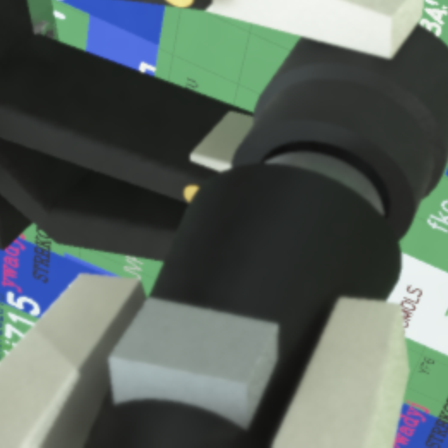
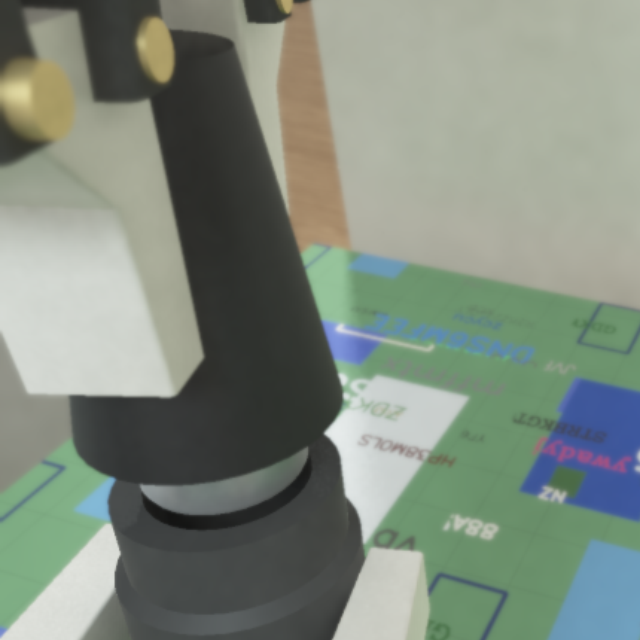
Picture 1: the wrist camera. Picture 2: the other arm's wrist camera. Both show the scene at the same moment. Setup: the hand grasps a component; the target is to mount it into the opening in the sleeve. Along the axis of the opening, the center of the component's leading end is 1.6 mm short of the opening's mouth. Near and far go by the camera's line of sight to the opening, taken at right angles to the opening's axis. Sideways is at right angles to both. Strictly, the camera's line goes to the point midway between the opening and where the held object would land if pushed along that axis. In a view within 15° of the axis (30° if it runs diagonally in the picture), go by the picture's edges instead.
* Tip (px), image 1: x=318, y=201
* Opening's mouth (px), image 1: x=323, y=193
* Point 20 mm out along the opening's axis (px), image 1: x=263, y=305
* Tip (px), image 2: x=227, y=466
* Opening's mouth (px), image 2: x=229, y=477
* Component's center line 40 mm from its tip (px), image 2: x=159, y=133
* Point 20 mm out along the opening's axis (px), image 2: x=199, y=330
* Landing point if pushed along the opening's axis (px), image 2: x=229, y=477
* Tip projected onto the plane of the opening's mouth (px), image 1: x=323, y=193
